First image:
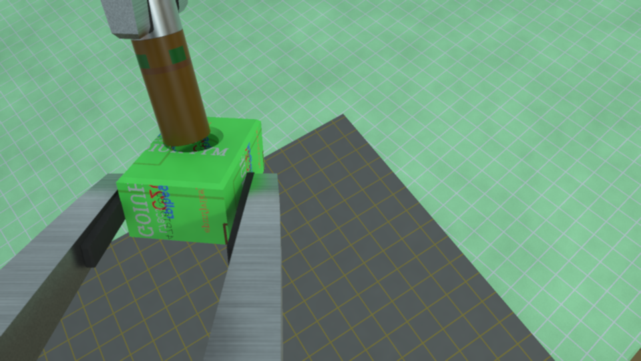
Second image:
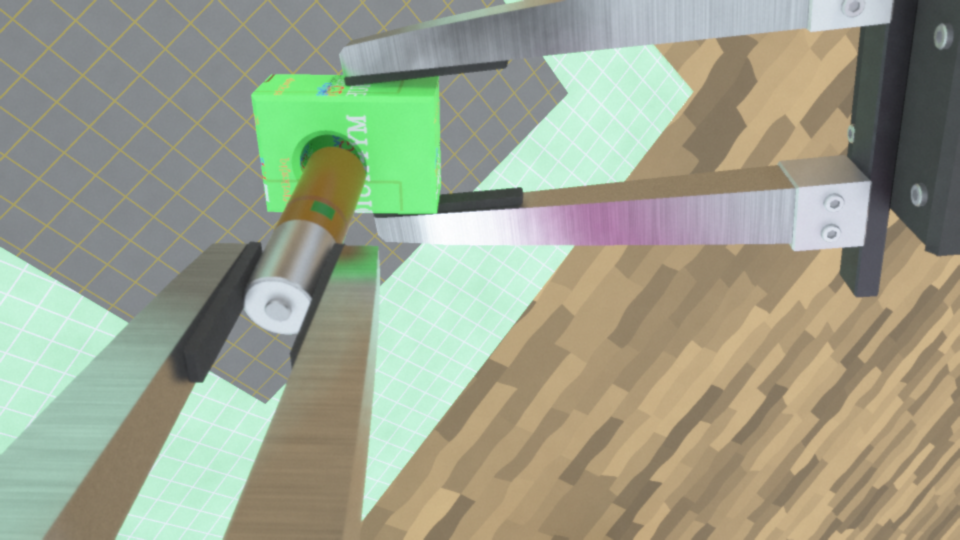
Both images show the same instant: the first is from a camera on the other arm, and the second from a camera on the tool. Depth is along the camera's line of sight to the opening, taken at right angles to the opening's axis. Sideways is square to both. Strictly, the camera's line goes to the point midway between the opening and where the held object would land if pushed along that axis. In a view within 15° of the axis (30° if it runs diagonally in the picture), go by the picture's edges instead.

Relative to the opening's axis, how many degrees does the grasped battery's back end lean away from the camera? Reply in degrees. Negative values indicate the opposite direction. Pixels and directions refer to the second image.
+9.3
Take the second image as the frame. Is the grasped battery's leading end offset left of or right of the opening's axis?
Right
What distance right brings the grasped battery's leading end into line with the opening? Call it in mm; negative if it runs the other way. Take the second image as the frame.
-2.2
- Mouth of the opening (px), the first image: (193,138)
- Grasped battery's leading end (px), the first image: (187,137)
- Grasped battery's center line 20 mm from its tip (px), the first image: (168,72)
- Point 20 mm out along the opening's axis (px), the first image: (183,75)
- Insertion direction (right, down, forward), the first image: [0.01, 0.85, 0.53]
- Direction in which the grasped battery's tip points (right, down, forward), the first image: [0.15, 0.88, 0.46]
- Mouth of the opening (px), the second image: (329,166)
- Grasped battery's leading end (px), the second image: (336,172)
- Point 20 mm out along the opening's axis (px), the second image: (312,200)
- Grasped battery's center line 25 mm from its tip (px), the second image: (311,232)
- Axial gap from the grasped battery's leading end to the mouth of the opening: 1.2 mm
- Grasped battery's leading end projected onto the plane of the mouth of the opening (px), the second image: (337,170)
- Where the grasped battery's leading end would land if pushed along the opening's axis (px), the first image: (188,140)
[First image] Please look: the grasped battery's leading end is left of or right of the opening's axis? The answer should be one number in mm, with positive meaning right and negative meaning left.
-1.7
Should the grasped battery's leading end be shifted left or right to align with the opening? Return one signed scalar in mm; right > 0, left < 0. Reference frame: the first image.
+1.7
